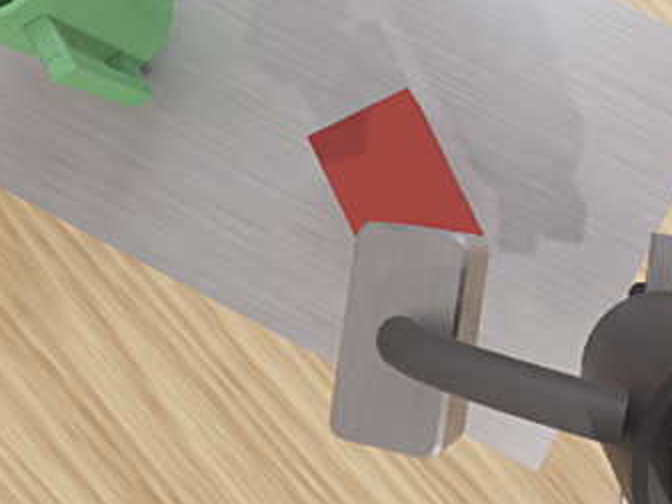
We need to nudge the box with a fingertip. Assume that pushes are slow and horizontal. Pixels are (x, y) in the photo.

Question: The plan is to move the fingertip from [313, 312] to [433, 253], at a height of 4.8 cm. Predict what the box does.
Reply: It slides, and turns counterclockwise by about 40° (seen from above).
